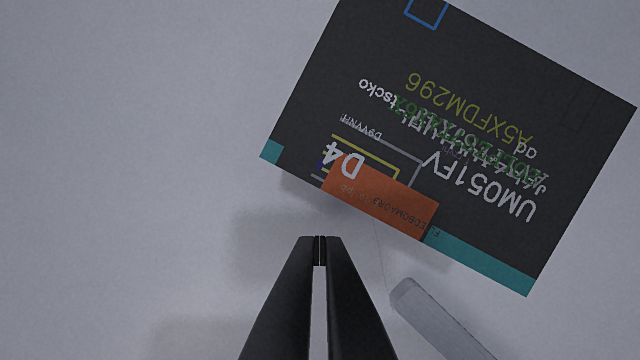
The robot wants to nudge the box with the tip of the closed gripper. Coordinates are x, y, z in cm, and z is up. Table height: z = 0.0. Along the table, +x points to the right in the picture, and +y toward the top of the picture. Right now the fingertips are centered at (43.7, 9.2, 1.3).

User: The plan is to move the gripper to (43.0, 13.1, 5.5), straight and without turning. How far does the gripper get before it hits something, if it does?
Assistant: About 3.2 cm
